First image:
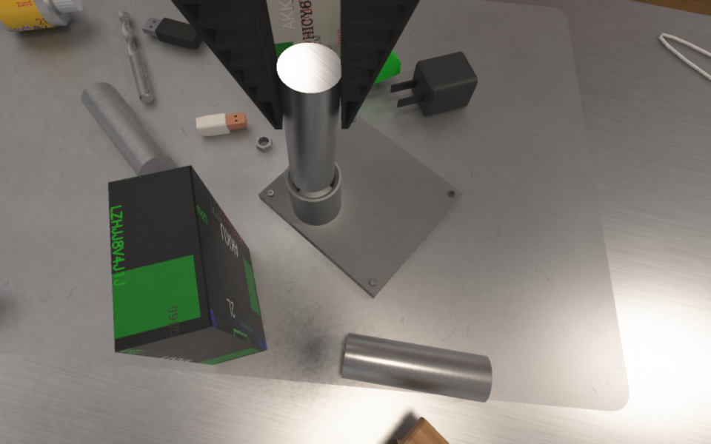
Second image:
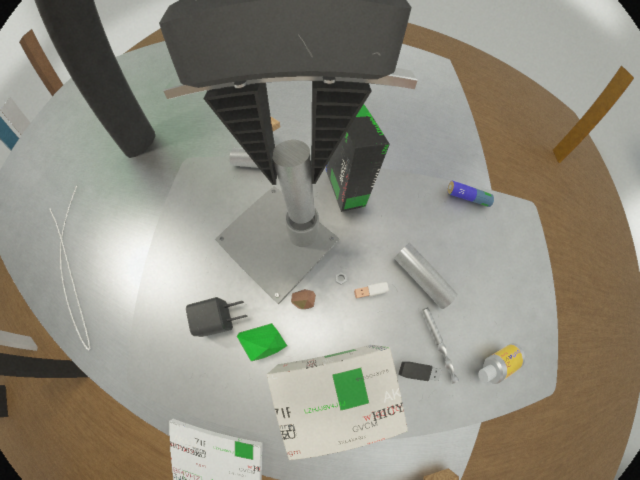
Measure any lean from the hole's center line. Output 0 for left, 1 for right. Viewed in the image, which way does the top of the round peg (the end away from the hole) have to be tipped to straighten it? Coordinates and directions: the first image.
0
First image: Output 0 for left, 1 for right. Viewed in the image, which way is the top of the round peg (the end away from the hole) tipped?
1
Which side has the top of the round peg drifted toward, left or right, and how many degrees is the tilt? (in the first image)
Right, 3°
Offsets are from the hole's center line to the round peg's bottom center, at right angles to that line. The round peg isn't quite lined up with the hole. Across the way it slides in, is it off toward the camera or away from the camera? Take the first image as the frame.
toward
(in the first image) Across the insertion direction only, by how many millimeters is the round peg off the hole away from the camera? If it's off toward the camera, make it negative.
-1.7 mm
